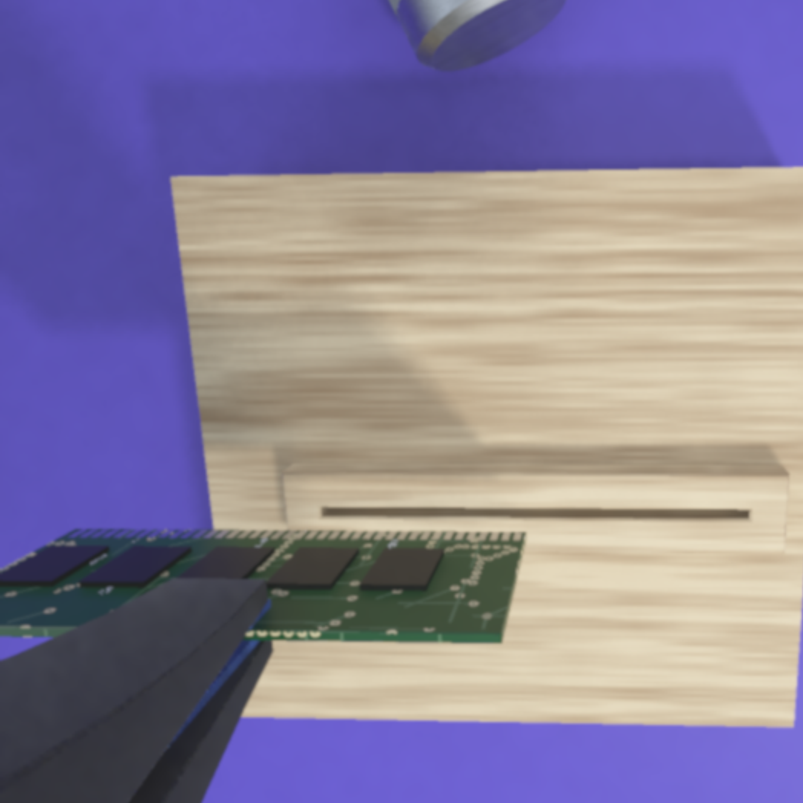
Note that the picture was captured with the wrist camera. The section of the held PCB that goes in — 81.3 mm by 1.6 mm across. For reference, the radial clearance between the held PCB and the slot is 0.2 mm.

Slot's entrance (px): (532, 513)
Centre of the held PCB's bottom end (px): (298, 534)
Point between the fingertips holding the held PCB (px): (228, 611)
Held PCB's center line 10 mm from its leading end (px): (274, 557)
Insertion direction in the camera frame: [0.04, -0.22, 0.97]
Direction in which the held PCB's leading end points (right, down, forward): [0.04, -0.22, 0.97]
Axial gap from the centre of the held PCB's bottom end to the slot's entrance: 11 mm
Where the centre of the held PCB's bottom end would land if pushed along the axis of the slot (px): (320, 513)
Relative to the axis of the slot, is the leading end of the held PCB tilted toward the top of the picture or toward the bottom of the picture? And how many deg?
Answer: 0.0 degrees
